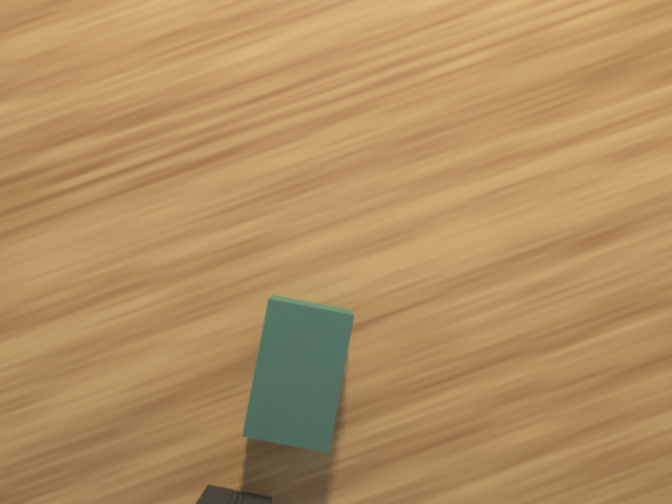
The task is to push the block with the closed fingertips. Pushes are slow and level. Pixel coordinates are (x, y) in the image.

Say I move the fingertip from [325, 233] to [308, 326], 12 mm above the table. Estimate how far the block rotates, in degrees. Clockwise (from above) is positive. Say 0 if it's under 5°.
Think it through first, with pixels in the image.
In the image, it goes mostly down.
The center of mass is at [299, 369].
The push's line passes through the center of mass.
Pushing down, through the center of mass, slides it with almost no turn.
Answer: 0
